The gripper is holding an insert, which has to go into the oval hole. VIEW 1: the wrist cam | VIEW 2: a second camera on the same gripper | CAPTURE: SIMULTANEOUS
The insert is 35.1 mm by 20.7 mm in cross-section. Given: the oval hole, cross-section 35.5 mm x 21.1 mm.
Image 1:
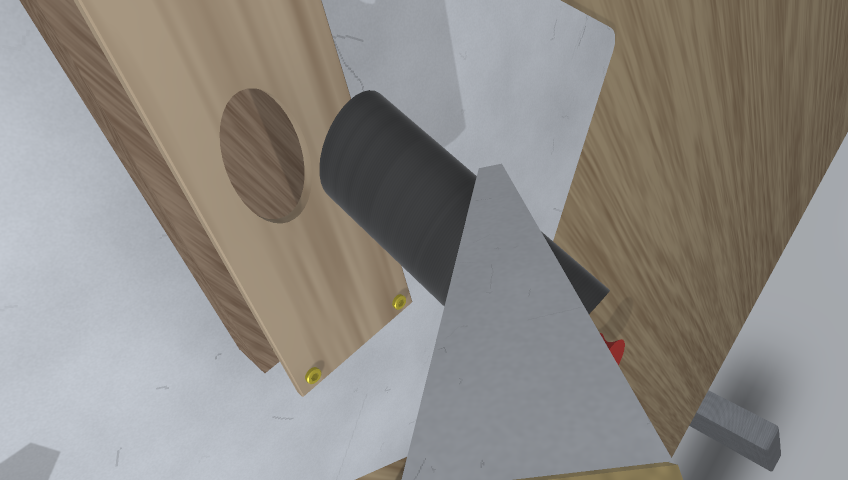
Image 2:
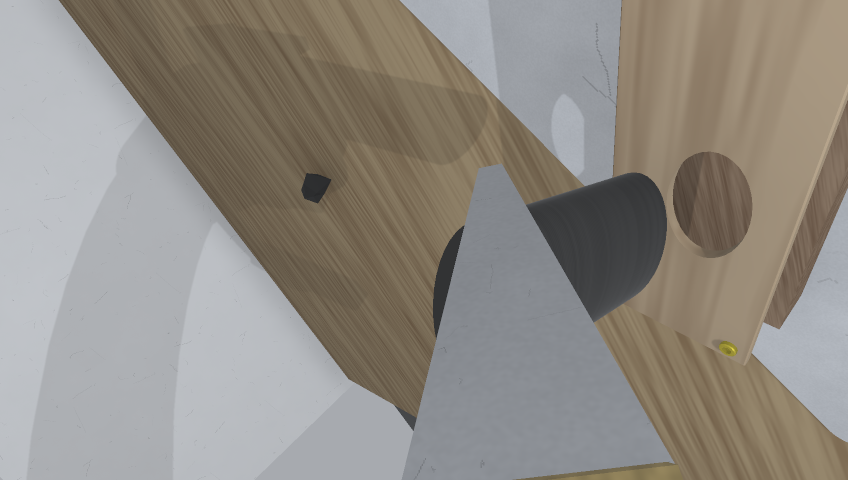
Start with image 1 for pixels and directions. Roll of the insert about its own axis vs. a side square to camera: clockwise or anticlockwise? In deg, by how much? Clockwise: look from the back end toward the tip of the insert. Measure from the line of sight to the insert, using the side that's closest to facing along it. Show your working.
Across its tip, its midline runs from [319, 175] to [389, 125]
Square to the camera, that would run from [324, 184] to [386, 115]
So it's rolled about 27° clockwise
=> 27 degrees clockwise

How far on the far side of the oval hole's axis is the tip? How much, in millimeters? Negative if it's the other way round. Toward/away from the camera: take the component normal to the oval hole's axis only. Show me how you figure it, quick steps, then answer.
Image 1: tip at [355, 149], oval hole at [269, 160]
Image 2: tip at [623, 239], oval hole at [706, 208]
Let g be the gap along the axis, d the offset away from image 1's camera, and s the offset downward in image 1
s ≈ -10.3 mm
In image 1 it looks 15.3 mm out along the axis: 0.56 g + 0.82 d + 0.05 s = 15.3
In image 2 it looks 17.3 mm out along the axis: 0.72 g - 0.36 d - 0.59 s = 17.3
Solving: g = 18.8 mm, d = 6.4 mm
=> 6.4

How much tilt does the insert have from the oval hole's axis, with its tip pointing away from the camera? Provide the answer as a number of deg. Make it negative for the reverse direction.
-22

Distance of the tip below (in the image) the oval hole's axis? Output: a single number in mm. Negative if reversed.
-10.3

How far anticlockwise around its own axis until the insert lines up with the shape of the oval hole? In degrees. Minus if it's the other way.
-4

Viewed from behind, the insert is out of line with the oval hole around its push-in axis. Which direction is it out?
Counterclockwise

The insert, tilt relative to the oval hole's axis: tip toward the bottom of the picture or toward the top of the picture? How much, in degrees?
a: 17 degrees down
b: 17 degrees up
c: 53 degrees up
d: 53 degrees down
b

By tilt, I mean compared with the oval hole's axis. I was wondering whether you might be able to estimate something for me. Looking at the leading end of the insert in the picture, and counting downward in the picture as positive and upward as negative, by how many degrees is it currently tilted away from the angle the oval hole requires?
-17°

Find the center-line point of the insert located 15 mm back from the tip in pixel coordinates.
[402, 192]

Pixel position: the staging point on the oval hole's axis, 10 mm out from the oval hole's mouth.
[292, 172]

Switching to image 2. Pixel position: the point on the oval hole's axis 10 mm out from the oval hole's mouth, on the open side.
[687, 232]

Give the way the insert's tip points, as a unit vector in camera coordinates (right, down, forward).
[0.70, -0.22, 0.68]

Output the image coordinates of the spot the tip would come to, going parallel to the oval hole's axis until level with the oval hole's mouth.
[661, 196]

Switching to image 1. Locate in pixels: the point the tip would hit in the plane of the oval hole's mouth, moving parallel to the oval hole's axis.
[307, 130]

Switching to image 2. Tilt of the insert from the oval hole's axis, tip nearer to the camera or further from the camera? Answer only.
Further
